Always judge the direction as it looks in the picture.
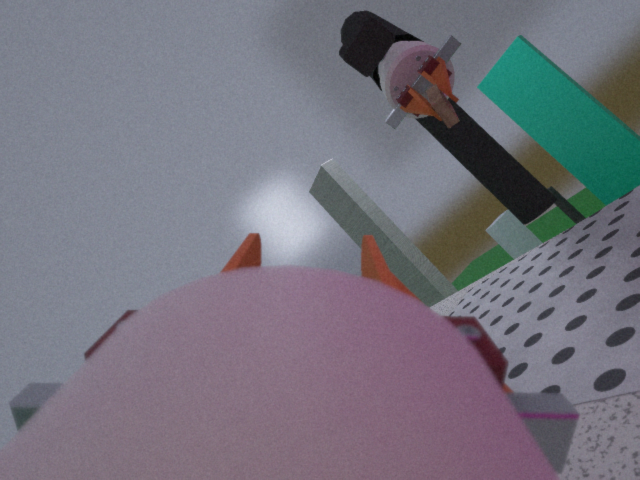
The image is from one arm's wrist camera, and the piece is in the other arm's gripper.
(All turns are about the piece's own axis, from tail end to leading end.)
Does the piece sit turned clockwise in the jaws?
Yes
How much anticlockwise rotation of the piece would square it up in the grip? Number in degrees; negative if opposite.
13
